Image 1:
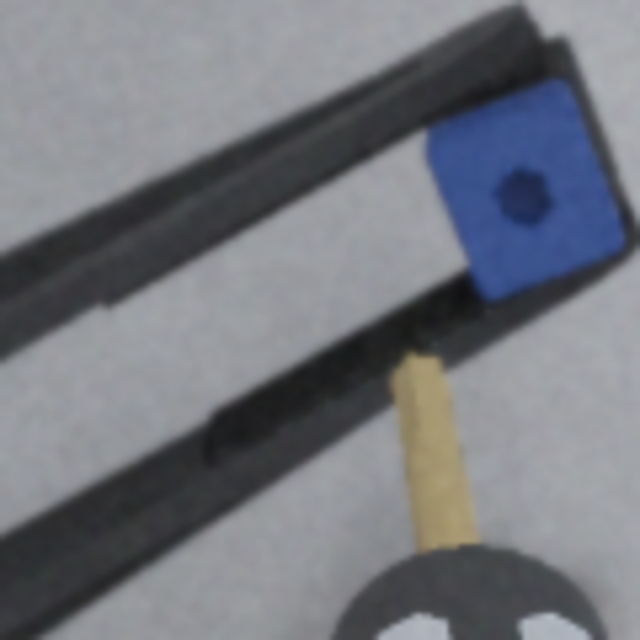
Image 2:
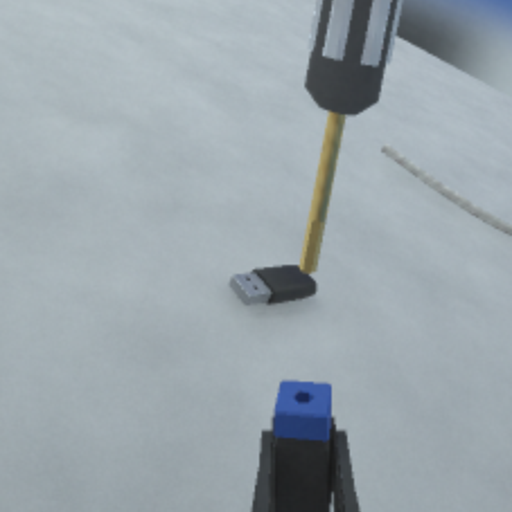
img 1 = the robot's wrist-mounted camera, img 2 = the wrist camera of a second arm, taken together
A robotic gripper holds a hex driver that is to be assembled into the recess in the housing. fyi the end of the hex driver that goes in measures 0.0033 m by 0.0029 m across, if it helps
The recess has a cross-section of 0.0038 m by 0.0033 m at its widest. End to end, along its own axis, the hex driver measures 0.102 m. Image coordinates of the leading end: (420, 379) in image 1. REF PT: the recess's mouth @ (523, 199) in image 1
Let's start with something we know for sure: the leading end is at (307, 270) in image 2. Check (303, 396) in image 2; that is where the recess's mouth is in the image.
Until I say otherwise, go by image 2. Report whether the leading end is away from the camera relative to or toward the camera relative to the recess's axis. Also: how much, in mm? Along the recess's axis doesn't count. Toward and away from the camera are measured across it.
toward, 7 mm

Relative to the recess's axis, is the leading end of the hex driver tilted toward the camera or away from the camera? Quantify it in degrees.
toward, 1°

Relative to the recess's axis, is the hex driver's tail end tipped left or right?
right

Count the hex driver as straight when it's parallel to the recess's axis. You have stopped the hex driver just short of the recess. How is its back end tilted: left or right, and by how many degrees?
Right, 11°

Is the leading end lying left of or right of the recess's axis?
right

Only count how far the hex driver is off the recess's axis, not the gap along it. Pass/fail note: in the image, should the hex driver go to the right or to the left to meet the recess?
To the left
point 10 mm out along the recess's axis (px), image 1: (521, 234)
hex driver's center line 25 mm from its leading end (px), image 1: (455, 589)
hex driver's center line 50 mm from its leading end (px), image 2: (357, 6)
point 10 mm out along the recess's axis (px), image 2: (303, 348)
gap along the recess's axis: 29 mm
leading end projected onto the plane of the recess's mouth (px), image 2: (308, 419)
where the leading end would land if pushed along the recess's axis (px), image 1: (441, 259)
